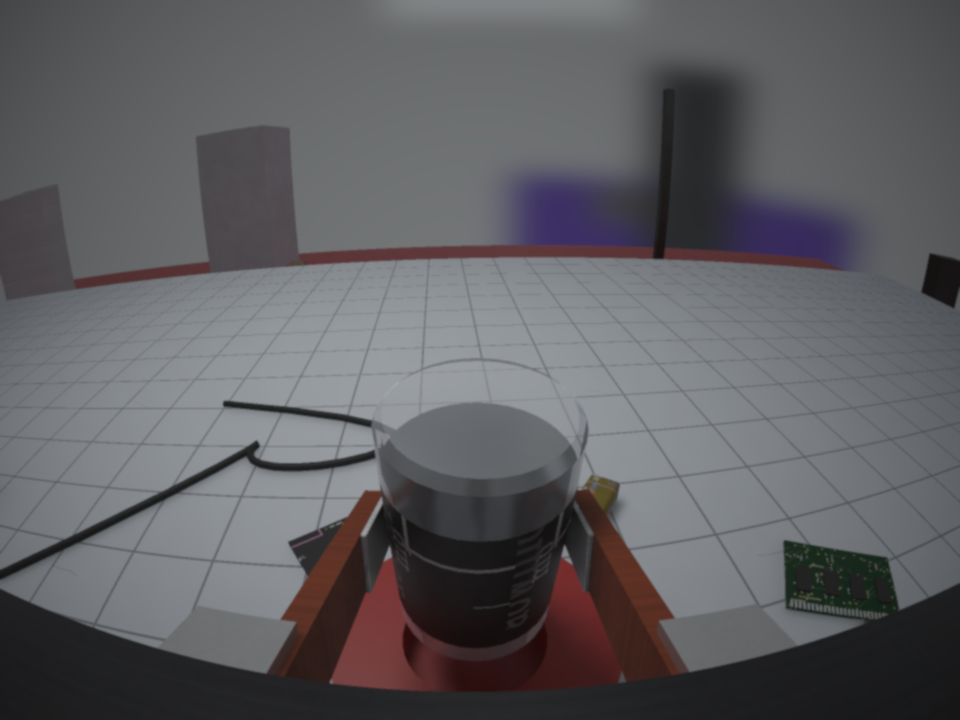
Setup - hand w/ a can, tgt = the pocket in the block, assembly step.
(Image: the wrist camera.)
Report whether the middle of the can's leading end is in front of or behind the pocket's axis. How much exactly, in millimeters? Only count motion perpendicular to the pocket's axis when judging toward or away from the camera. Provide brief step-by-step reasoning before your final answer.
Lower end at (474, 599), pocket at (474, 636)
Gap along the axis ≈ 11.9 mm
Pushed straight in, it lands at (474, 622)
Its miss has a component of 14.4 px away from the viewer
Scale that way ≈ 2.72 px/mm
Offset = 14.4 / 2.72 = 5.3 mm
=> behind, 5.3 mm
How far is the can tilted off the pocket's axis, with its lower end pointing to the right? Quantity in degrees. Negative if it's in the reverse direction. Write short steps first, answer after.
Lower end at (474, 599)
50 mm back along its center line: (478, 475)
If it were straight, that would be at (473, 458)
The difference has a component of 5.1 px to the right
At about 4.73 px/mm, that's 5.1 / 4.73 = 1.1 mm
Its top leans asin(1.1 / 50) = 1° that way, so its lower end points to the left
=> -1
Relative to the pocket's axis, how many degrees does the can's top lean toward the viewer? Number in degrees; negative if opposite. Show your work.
If it were straight, the can would be seen about 37° from end-on
It's seen about 31° from end-on
Its top leans 37 - 31 = 6° toward the viewer, so its lower end points away from the viewer
=> 6
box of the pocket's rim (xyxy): [402, 583, 546, 699]
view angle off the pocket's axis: 33 degrees
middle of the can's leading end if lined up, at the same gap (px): (474, 614)
